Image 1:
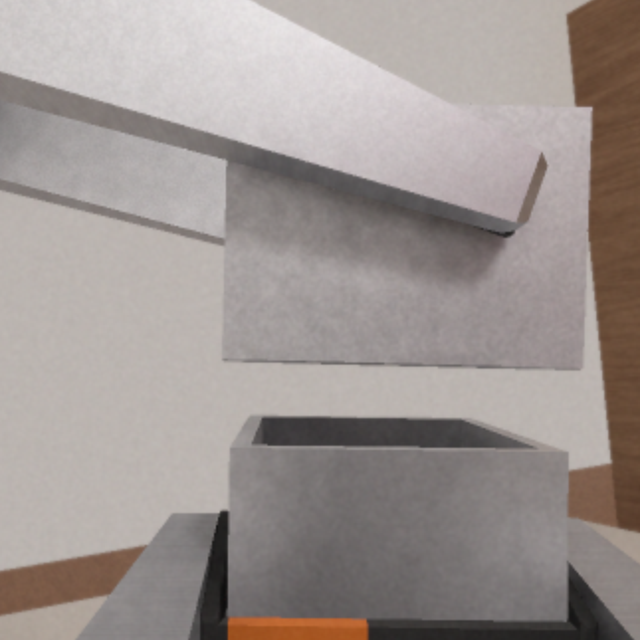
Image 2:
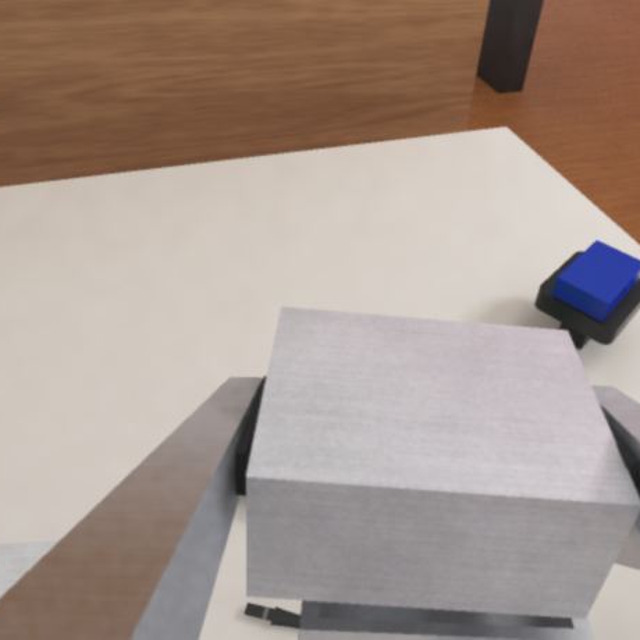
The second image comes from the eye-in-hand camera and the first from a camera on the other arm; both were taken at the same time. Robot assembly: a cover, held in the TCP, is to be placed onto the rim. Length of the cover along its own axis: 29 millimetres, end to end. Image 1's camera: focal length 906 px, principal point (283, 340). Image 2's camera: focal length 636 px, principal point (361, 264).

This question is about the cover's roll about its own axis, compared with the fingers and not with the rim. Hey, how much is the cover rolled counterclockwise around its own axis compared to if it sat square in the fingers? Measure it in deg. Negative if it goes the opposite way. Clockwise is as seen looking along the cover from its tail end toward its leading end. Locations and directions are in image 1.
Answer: 0.0

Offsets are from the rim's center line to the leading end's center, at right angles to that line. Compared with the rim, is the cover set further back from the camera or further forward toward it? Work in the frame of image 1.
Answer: Further back

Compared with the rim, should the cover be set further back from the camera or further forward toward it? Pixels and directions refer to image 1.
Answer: Further forward

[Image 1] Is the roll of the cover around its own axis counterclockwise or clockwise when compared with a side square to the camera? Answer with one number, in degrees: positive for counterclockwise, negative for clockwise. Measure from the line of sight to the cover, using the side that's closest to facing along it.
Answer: 5.7

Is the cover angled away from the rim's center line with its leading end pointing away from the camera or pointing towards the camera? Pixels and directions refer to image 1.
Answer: Away
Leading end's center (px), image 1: (377, 355)
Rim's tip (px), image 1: (375, 429)
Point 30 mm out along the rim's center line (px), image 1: (377, 203)
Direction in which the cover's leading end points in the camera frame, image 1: [-0.03, 1.00, 0.03]
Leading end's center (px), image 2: (410, 504)
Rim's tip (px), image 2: (438, 542)
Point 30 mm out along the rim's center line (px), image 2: (459, 433)
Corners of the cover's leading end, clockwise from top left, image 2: (277, 416), (532, 435), (585, 620), (246, 597)
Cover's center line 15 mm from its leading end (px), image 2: (422, 448)
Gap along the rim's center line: 9.8 mm
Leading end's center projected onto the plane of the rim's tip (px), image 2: (406, 536)
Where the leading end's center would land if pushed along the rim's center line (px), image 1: (376, 426)

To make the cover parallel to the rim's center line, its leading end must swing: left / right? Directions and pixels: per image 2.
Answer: Right

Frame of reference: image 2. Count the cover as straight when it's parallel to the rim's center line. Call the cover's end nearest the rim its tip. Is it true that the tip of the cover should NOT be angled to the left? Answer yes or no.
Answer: yes
